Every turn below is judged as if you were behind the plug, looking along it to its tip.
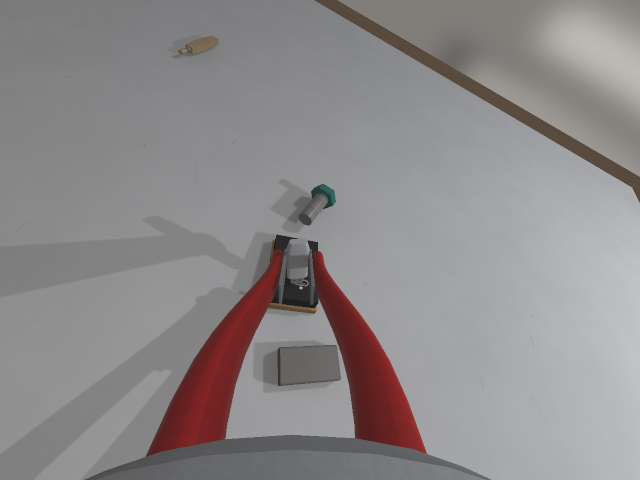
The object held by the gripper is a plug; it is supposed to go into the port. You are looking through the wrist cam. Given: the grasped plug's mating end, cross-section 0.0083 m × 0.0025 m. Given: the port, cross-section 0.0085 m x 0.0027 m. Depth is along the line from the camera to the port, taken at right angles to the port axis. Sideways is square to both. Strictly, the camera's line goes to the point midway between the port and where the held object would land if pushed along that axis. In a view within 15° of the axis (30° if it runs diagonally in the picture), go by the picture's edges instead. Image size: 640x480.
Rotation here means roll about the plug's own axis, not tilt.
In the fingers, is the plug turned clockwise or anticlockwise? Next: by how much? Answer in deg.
8.8° anticlockwise
